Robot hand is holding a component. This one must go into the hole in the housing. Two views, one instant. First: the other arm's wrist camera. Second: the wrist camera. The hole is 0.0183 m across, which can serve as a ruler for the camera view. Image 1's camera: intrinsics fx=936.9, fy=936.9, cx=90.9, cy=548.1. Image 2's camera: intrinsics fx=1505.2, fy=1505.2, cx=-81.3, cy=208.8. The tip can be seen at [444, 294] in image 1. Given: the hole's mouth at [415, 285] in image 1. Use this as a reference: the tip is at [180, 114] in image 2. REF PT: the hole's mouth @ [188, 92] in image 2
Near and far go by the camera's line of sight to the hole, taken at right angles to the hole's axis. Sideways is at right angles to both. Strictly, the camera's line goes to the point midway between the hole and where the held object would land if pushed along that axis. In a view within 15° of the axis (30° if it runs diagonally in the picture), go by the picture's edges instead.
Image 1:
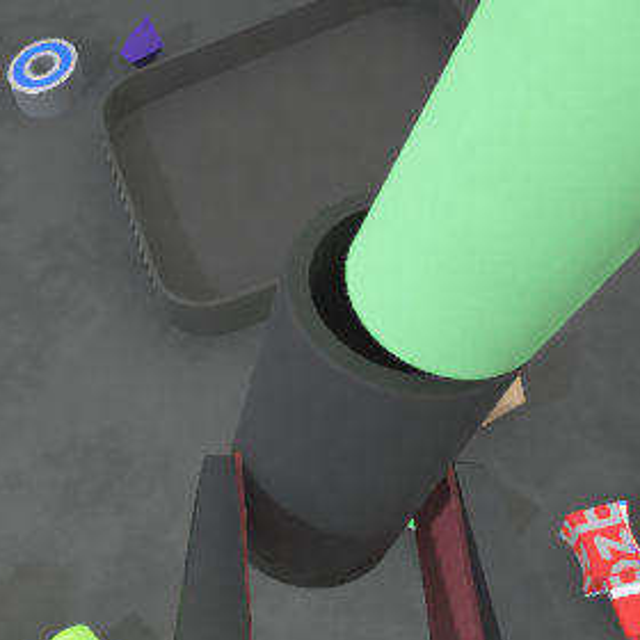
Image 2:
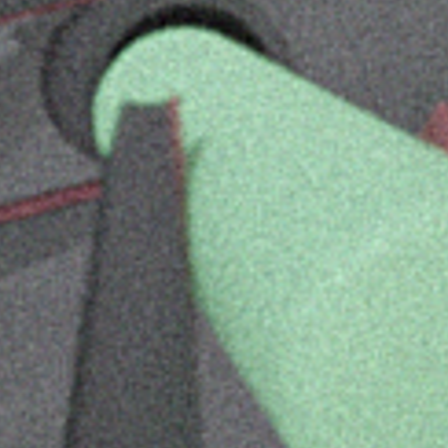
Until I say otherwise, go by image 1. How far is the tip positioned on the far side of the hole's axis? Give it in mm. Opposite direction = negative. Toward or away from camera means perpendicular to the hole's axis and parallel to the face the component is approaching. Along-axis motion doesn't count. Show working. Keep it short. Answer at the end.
Tip at [444, 294], hole at [415, 285]
Gap along the axis ≈ 0.9 mm
Pushed straight in, it lands at [440, 300]
Its miss has a component of 4.1 px closer to the camera
Scale that way ≈ 9.26 px/mm
Offset = 4.1 / 9.26 = 0.4 mm
So: -0.4
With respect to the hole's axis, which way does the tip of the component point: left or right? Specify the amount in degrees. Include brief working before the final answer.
Tip at [444, 294]
20 mm back along its center line: [580, 106]
If it were straight, that would be at [552, 93]
The difference has a component of 31.2 px right
At about 16.03 px/mm, that's 31.2 / 16.03 = 1.9 mm
Its tail end leans asin(1.9 / 20) = 5° that way, so its tip points left
So: 5° left
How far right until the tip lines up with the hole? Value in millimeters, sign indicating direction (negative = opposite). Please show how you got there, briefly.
Tip at [444, 294], hole at [415, 285]
Gap along the axis ≈ 0.9 mm
Pushed straight in, it lands at [440, 300]
Its miss has a component of 29.7 px right
Scale that way ≈ 11.97 px/mm
Offset = 29.7 / 11.97 = 2.5 mm
So: -2.5
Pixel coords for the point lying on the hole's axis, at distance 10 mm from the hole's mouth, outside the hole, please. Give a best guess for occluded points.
[457, 199]
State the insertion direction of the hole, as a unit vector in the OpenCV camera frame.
[0.00, 0.40, 0.92]
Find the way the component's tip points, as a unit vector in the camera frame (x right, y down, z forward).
[-0.09, 0.35, 0.93]
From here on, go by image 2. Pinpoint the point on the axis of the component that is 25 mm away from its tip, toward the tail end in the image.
[227, 158]
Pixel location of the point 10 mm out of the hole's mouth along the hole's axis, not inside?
[209, 96]
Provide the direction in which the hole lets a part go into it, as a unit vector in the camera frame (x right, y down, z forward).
[-0.02, -0.12, 0.99]
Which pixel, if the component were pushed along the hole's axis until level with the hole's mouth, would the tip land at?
[178, 114]
